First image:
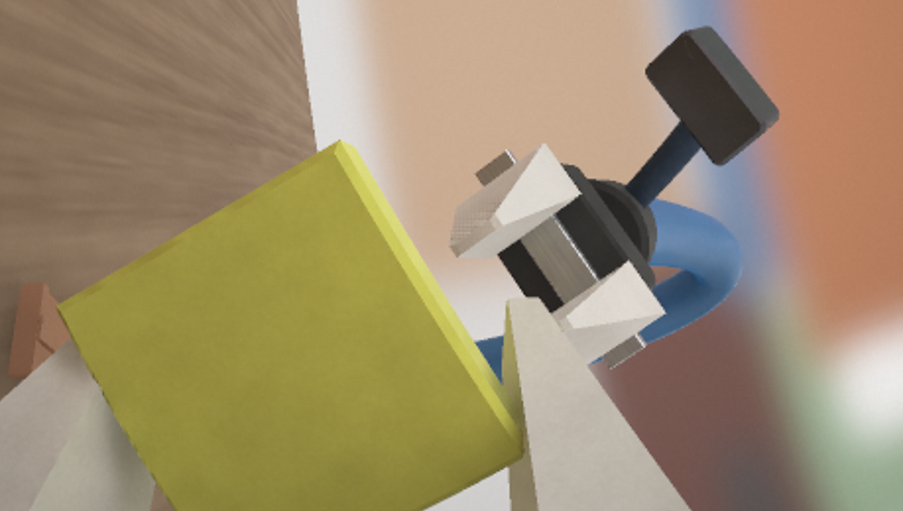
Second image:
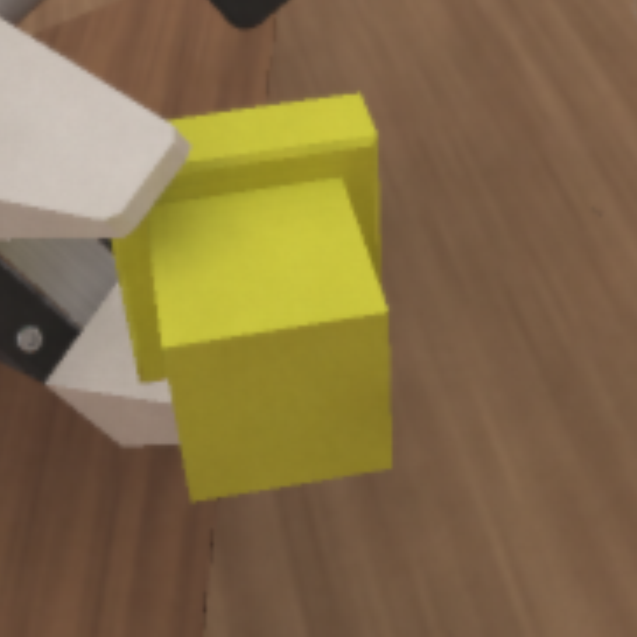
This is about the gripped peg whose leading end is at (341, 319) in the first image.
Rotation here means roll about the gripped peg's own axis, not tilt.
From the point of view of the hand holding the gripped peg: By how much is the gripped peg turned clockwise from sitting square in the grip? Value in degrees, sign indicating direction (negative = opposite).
-31

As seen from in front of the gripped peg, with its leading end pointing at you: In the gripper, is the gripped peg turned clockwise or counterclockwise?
Clockwise

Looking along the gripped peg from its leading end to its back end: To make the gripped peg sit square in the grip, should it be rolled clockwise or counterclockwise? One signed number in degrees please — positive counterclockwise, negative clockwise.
+31

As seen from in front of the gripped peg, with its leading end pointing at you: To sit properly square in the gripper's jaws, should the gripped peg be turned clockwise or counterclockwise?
Counterclockwise
